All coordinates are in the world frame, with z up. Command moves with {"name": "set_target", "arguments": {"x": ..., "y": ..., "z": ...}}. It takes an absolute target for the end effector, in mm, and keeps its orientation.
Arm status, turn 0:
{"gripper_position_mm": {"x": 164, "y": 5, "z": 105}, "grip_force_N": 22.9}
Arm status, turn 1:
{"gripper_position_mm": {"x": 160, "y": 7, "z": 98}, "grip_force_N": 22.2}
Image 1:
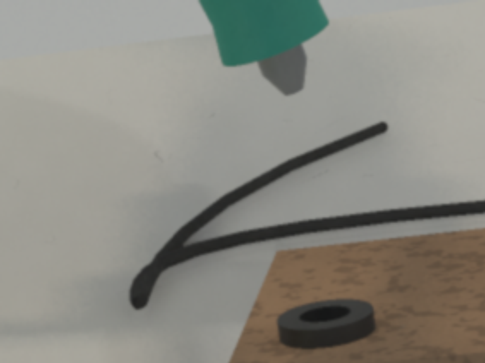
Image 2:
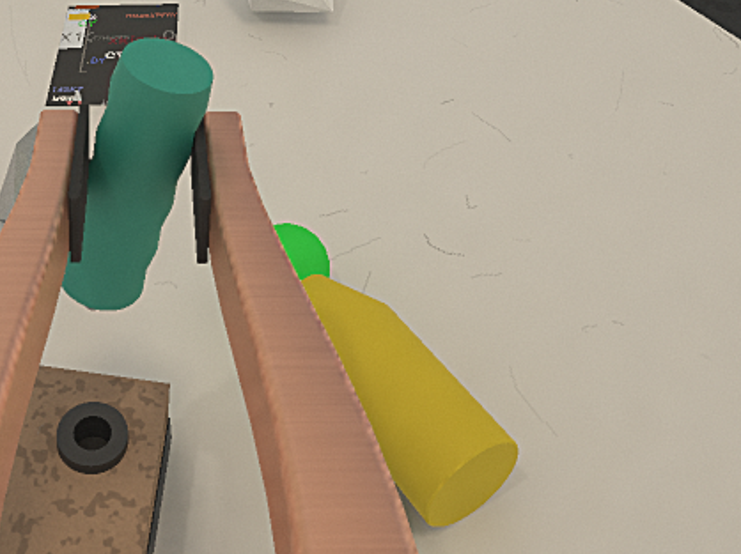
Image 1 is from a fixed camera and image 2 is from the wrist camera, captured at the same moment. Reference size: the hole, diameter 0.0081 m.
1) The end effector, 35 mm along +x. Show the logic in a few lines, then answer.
Now at {"x": 160, "y": 7, "z": 98}
Move by {"x": 35, "y": 0, "z": 0}
x: 160 + 35 = 195
y: 7 + 0 = 7
z: 98 + 0 = 98
So: {"name": "set_target", "arguments": {"x": 195, "y": 7, "z": 98}}

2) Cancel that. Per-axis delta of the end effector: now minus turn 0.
{"x": -4, "y": 2, "z": -7}
